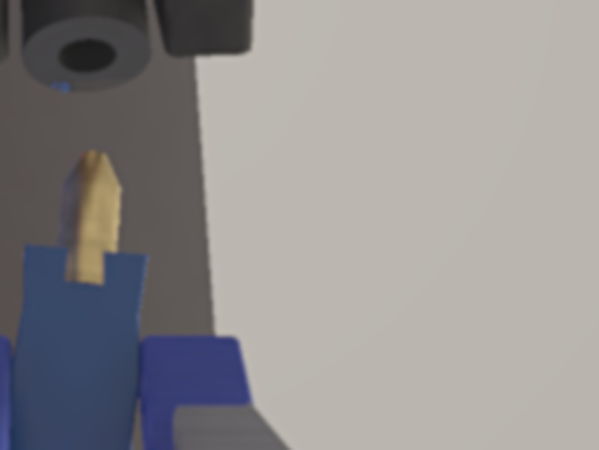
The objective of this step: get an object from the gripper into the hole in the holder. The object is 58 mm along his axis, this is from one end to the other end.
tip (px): [94, 155]
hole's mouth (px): [87, 56]
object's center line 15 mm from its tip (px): [81, 313]
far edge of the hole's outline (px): [88, 73]
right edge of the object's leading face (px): [105, 156]
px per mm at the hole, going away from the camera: 5.7
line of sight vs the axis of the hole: 55 deg
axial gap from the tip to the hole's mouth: 11.8 mm
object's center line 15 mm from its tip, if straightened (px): [104, 303]
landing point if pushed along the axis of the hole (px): [87, 54]

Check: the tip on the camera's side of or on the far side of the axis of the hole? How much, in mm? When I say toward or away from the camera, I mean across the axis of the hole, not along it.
0.3 mm to the camera's side

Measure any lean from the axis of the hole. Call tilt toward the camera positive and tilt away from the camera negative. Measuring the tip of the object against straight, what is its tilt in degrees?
+10°

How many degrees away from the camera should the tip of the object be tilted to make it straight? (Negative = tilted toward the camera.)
10°

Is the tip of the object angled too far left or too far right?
Too far right

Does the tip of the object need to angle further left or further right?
Further left
